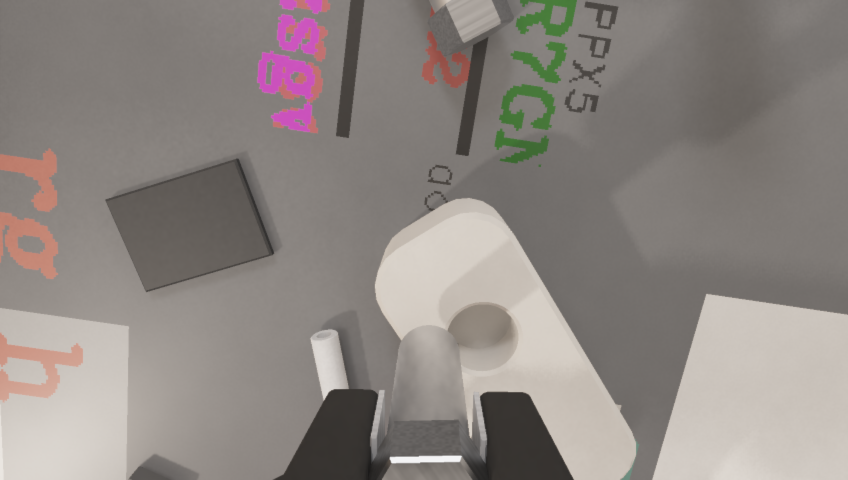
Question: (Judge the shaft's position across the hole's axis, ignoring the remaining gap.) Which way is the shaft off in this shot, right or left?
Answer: It's off to the left.
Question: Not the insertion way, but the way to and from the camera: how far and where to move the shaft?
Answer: 2 mm farther from the camera
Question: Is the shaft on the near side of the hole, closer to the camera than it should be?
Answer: Yes
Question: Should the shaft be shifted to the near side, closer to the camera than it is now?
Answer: No
